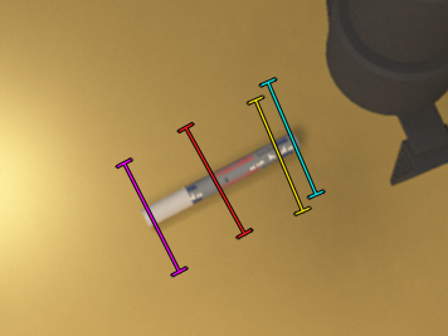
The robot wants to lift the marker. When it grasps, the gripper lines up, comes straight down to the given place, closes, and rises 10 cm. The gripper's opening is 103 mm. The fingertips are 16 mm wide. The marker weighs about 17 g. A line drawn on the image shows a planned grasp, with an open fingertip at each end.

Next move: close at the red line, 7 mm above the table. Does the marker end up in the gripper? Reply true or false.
true
